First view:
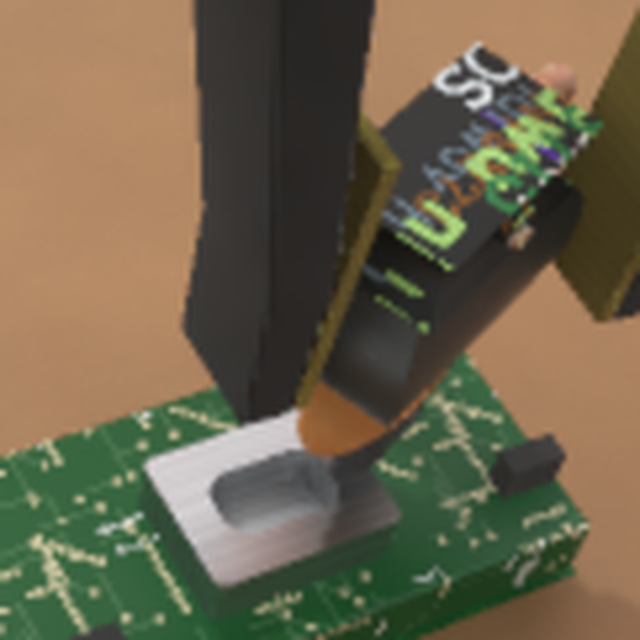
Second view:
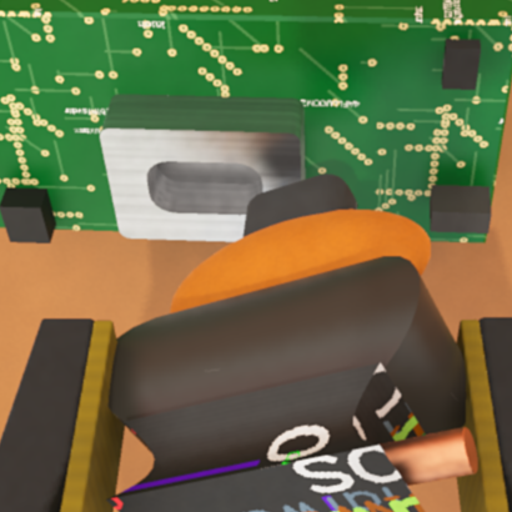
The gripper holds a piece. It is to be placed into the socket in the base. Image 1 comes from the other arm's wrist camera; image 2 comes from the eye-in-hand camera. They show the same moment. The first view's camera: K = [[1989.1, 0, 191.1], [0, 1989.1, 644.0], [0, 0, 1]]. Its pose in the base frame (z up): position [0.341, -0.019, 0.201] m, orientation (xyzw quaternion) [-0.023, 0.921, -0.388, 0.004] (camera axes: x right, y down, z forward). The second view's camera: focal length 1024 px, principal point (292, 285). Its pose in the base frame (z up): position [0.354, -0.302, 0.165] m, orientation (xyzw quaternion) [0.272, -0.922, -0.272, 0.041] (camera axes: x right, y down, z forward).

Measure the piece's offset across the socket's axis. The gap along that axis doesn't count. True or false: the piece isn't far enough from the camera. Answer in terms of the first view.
False
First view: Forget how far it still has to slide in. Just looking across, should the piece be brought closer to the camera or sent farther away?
closer
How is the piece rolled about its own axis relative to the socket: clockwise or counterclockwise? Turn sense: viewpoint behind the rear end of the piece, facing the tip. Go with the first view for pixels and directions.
Counterclockwise
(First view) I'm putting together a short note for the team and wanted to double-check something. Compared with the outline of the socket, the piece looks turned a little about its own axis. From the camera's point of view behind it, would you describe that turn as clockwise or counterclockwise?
Counterclockwise
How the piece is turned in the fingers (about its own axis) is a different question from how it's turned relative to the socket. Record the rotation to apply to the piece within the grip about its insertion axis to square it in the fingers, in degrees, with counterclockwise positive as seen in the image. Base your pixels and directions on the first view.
-25°
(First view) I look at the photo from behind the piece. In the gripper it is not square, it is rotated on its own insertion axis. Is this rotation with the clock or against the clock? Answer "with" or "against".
against
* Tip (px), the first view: (368, 428)
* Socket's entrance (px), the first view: (273, 490)
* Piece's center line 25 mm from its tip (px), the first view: (410, 308)
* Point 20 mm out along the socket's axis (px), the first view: (301, 399)
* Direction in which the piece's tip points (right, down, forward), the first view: [-0.14, 0.52, 0.84]
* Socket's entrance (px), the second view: (205, 188)
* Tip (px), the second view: (302, 204)
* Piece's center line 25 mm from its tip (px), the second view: (290, 332)
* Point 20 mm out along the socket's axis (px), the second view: (187, 284)
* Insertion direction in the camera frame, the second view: [0.07, -0.73, 0.68]
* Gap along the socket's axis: 4.6 mm
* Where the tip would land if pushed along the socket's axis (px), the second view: (304, 183)
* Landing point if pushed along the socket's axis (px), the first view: (361, 448)
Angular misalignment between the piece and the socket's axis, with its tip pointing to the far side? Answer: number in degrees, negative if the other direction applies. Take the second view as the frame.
0
